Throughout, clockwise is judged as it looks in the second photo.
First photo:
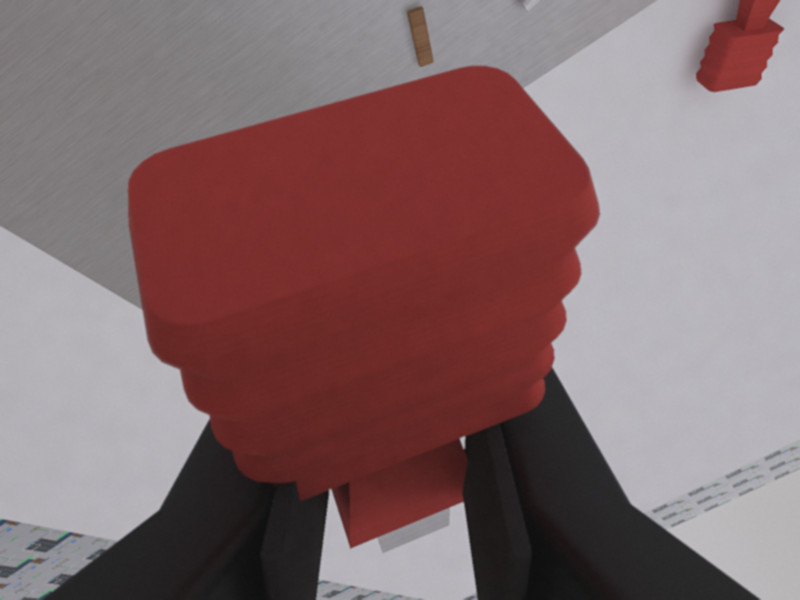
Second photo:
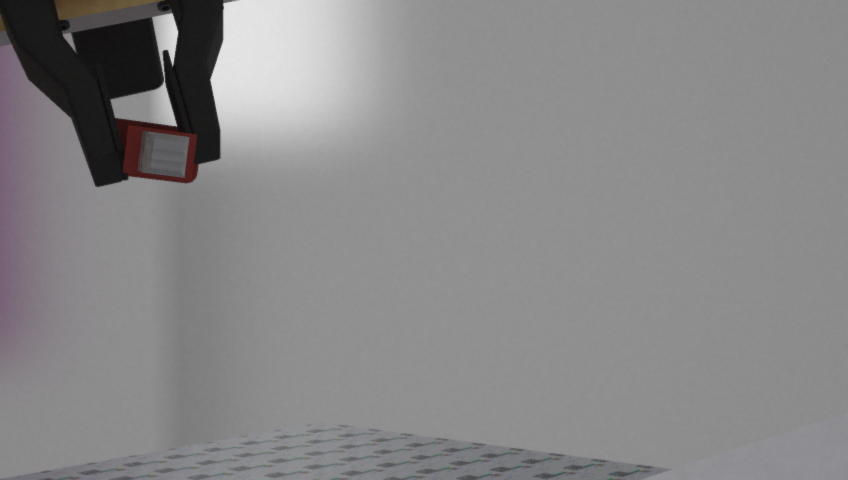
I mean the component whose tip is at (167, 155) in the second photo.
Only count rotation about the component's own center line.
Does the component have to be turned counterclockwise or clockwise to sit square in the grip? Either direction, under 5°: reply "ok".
counterclockwise

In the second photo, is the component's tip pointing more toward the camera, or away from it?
toward
